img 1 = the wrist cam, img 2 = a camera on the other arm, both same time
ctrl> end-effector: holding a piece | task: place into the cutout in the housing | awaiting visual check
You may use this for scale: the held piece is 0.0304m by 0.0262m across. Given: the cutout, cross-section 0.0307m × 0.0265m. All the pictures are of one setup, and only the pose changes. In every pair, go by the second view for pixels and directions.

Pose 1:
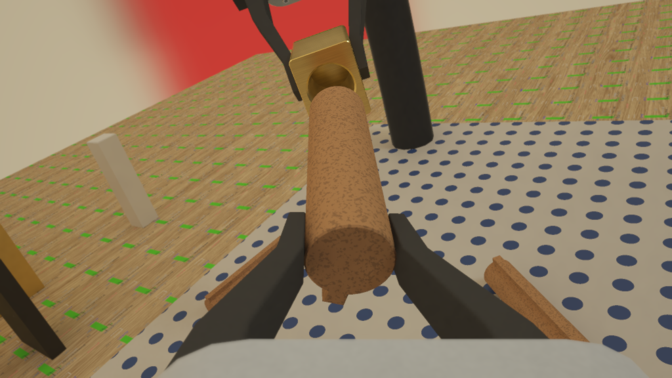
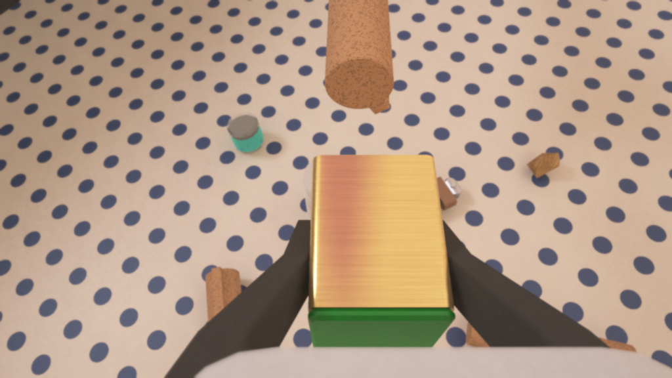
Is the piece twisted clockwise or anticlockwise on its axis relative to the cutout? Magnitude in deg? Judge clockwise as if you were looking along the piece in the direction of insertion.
clockwise, 35°
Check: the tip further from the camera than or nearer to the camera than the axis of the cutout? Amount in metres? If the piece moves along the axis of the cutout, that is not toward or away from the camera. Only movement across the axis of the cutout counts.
nearer, 0.0019 m
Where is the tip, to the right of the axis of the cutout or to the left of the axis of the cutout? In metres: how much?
left, 0.0020 m
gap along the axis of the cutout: 0.0463 m

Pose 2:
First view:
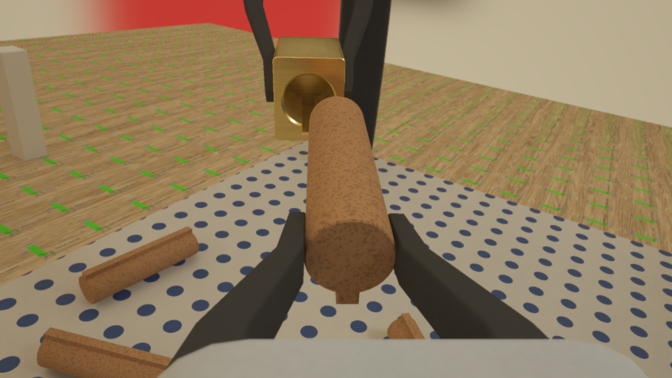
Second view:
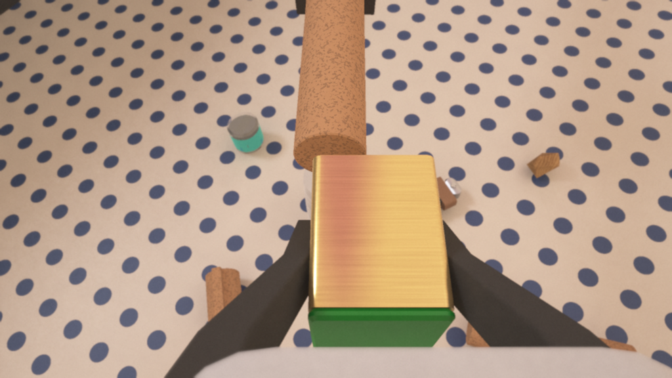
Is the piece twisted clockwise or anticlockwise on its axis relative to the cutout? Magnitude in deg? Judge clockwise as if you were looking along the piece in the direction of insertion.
0°
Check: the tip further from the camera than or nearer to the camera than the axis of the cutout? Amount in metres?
further, 0.0039 m
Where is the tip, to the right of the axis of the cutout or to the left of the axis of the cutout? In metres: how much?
left, 0.0133 m
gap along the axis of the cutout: 0.0178 m

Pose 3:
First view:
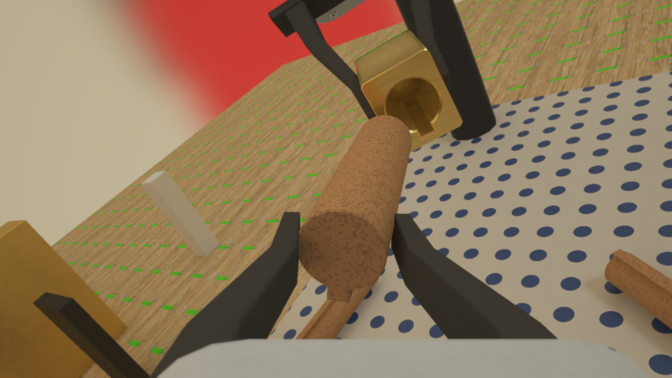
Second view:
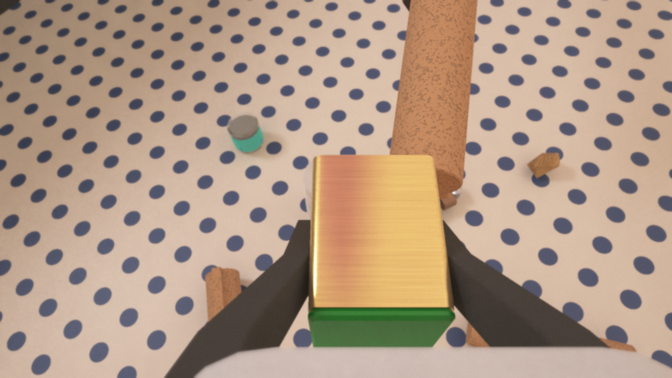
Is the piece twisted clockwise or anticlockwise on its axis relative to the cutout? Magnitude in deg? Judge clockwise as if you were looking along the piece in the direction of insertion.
clockwise, 33°
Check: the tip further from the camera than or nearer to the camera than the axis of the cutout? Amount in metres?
further, 0.0089 m
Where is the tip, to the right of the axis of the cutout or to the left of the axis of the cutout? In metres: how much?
right, 0.0186 m
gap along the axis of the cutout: 0.0079 m

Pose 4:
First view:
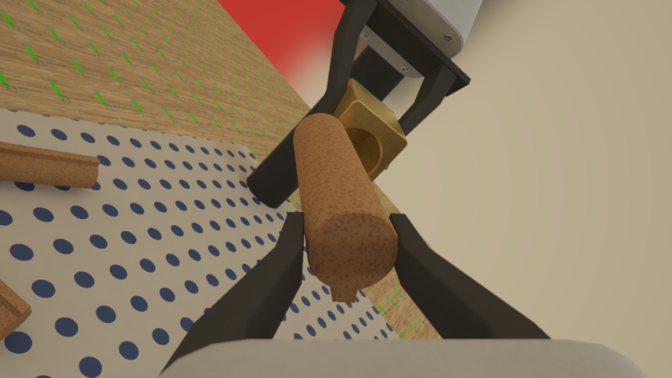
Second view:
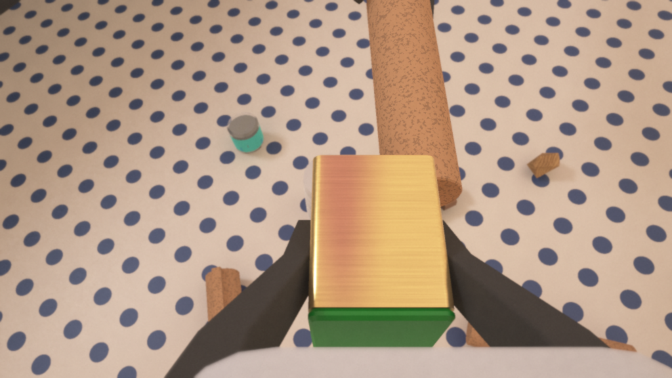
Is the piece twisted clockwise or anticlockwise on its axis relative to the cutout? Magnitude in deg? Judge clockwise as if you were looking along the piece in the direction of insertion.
anticlockwise, 31°
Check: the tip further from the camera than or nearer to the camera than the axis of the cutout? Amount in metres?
further, 0.0072 m
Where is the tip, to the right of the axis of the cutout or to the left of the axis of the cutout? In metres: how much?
right, 0.0177 m
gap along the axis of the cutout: 0.0014 m

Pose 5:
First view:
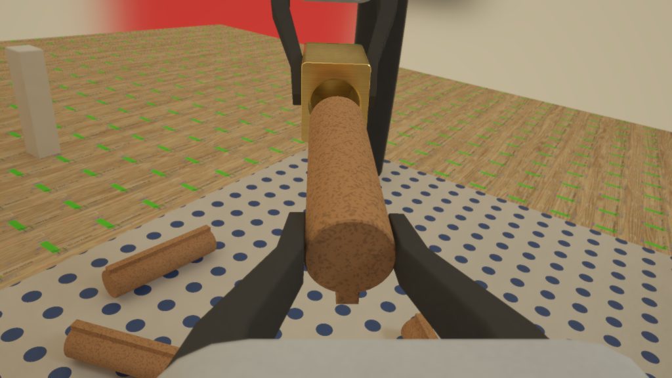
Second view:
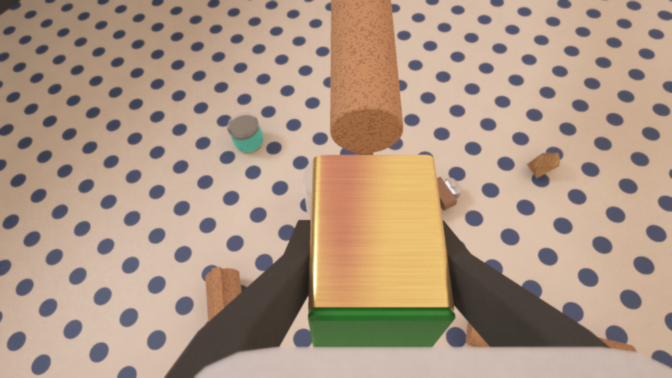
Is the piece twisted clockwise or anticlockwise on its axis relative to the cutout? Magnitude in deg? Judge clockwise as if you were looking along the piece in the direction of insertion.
0°
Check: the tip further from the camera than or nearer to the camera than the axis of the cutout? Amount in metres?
0.0000 m
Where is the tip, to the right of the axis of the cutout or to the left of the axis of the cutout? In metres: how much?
0.0000 m
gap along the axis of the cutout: 0.0251 m
